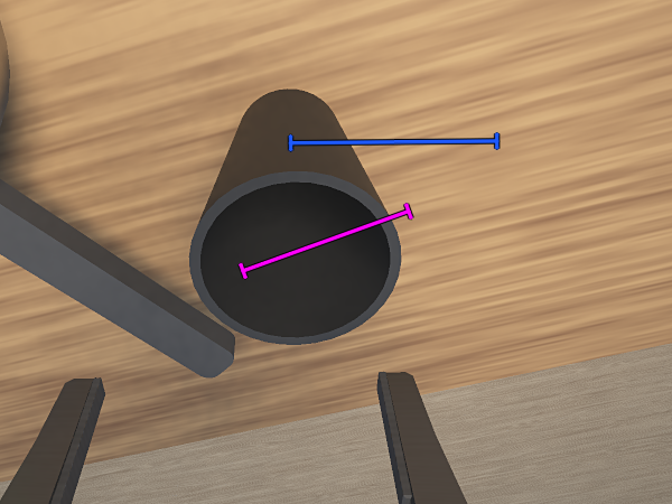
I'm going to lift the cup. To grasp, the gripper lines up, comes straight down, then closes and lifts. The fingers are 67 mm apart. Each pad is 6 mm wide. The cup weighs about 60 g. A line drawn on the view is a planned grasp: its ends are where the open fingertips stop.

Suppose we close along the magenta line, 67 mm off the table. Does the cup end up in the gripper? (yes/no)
no
